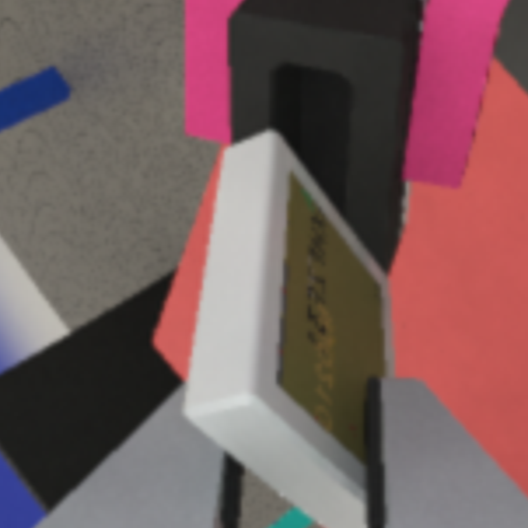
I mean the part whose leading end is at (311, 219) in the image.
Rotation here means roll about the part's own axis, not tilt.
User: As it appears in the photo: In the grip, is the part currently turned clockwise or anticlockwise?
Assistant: anticlockwise
